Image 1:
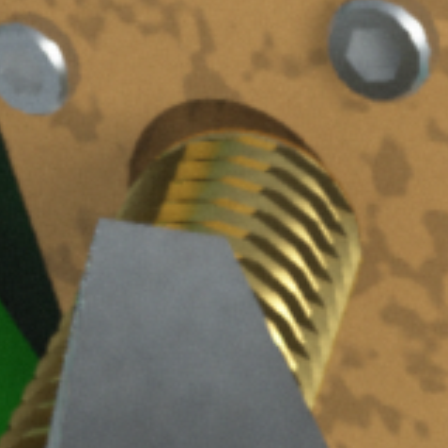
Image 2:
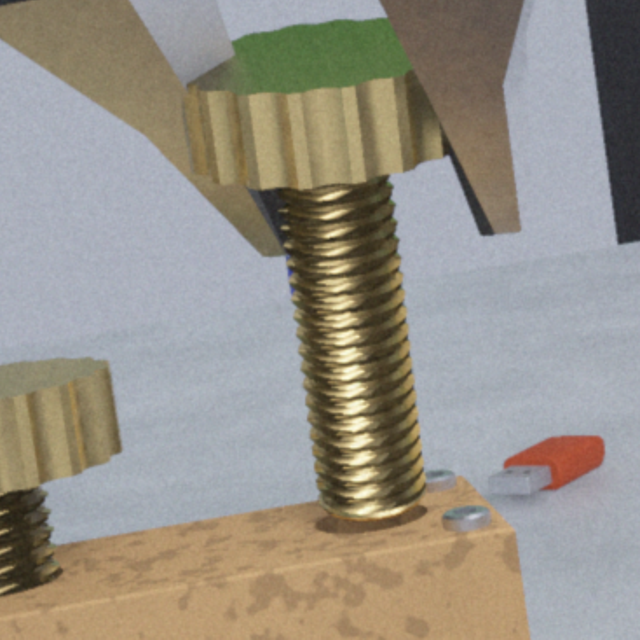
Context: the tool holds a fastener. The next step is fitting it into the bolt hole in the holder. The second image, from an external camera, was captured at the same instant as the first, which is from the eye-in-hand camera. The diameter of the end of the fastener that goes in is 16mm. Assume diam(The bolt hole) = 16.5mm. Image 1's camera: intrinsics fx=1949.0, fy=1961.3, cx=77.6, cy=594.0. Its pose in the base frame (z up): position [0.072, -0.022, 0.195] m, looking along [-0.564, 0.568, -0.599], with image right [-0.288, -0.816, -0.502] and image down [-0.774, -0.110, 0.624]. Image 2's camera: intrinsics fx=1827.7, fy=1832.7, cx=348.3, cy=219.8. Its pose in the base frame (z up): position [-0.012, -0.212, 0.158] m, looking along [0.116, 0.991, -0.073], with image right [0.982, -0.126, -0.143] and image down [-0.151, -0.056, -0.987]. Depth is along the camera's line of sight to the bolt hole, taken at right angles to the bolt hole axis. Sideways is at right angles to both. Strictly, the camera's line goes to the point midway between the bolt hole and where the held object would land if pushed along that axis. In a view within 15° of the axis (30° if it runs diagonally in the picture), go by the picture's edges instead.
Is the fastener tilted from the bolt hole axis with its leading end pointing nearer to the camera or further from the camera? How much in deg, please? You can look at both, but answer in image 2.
Further, 15°
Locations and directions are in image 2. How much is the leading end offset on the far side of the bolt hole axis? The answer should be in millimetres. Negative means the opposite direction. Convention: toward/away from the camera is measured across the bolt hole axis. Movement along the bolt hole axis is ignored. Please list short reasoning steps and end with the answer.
Image 2: leading end at [372, 497], bolt hole at [371, 517]
Image 1: leading end at [244, 235], bolt hole at [236, 212]
Let g be the gap along the axis, d the offset away from image 2's camera, and s the offset to the right in image 2
s ≈ 0.7 mm
In image 2 it looks 2.9 mm out along the axis: 0.97 g + 0.23 d = 2.9
In image 1 it looks 1.4 mm across the axis (right is positive): -0.72 d - 0.7 s = 1.4
Solving: g = 3.6 mm, d = -2.6 mm
So: -2.6
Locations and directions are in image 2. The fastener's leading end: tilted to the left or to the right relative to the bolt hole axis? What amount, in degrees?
Left, 1°
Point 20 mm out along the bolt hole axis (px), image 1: [86, 381]
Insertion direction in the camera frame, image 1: [0.50, -0.62, 0.60]
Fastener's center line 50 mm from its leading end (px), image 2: [332, 162]
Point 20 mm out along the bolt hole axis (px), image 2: [351, 381]
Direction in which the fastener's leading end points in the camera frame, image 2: [0.11, 0.94, 0.32]
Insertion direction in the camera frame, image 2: [0.14, 0.99, 0.07]
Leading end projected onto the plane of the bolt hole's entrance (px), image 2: [376, 521]
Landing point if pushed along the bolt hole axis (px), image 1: [268, 207]
